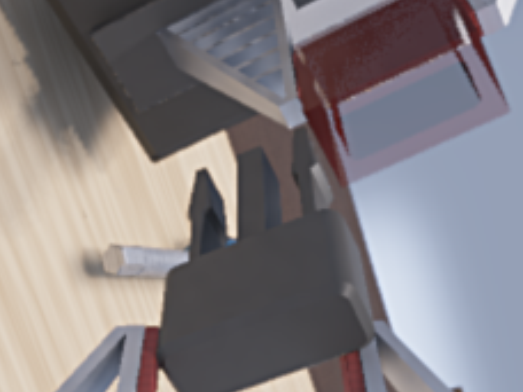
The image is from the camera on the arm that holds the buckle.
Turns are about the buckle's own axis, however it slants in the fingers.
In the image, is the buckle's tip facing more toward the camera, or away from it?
away
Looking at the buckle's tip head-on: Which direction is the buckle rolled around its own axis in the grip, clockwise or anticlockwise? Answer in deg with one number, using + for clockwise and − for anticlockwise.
24
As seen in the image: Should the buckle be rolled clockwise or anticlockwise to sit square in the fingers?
clockwise
